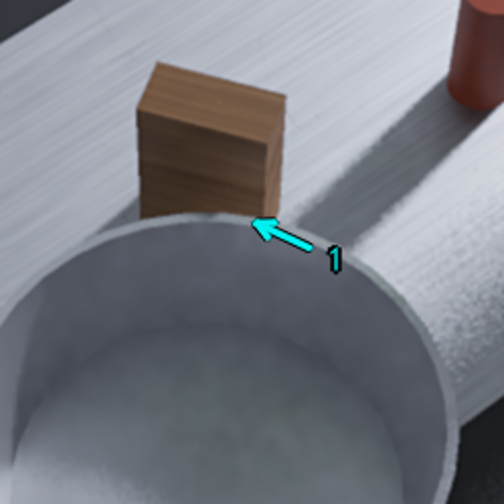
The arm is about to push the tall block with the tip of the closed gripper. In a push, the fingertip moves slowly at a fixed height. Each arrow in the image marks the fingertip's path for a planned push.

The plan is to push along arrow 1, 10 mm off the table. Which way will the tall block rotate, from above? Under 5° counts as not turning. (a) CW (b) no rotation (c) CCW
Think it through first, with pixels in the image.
The push goes from (309, 248) to (256, 223).
In the image, it goes mostly left.
The center of mass is at (210, 161). Projected to the push's height, it's at (210, 201).
The push's line passes through the center of mass.
Pushing left, through the center of mass, slides it with almost no turn.
Answer: b
